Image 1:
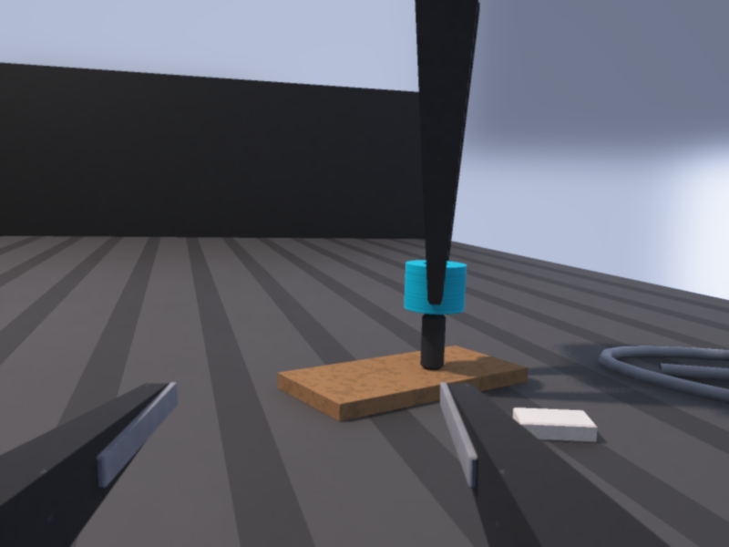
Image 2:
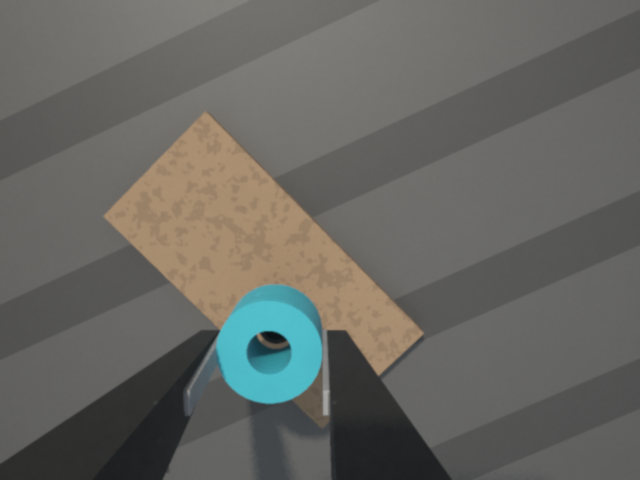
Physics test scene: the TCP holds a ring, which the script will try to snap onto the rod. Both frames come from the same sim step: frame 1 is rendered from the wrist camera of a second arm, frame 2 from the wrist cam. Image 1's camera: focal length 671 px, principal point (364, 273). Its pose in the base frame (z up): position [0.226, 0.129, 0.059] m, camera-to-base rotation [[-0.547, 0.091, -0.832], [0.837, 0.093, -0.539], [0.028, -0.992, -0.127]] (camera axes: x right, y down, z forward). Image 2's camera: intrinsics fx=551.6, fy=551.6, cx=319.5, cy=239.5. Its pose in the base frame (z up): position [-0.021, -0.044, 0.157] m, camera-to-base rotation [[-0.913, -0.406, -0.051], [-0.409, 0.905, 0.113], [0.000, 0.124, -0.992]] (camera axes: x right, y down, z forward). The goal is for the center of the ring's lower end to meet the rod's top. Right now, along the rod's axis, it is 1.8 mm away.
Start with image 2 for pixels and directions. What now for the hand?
It's lined up and straight, so push it straight on.

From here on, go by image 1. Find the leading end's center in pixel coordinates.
(434, 308)

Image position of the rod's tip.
(434, 313)

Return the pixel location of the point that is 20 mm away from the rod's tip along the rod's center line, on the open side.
(436, 266)

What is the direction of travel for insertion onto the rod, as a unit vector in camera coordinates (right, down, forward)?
[-0.03, 0.99, 0.13]

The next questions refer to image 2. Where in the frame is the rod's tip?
(275, 328)

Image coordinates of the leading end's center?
(275, 329)

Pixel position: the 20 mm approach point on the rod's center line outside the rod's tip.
(269, 351)

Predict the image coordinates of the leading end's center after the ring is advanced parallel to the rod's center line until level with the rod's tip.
(276, 327)

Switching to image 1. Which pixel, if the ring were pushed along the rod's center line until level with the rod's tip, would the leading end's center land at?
(433, 312)

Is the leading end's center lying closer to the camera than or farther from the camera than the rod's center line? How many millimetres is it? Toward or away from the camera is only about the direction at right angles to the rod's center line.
farther, 0.1 mm
